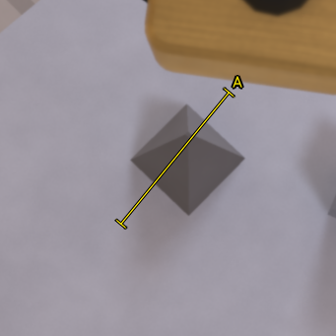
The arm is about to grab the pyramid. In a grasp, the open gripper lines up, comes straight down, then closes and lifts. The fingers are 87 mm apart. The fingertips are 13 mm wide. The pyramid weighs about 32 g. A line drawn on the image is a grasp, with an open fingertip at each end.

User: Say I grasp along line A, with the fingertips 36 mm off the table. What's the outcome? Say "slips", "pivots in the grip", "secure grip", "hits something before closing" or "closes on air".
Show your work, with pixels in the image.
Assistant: Open fingertips: (121, 223) and (228, 92)
Way in: clear.
The fingers overlap it by 15 mm from their tips.
Width at the pads: 13 mm
Once gripped, the pads press on it about 25° from head-on.
Weight: about 32 g
Center of mass: (187, 153), 0 mm horizontally from the middle of where it's gripped
The pads can hold that.
Answer: secure grip
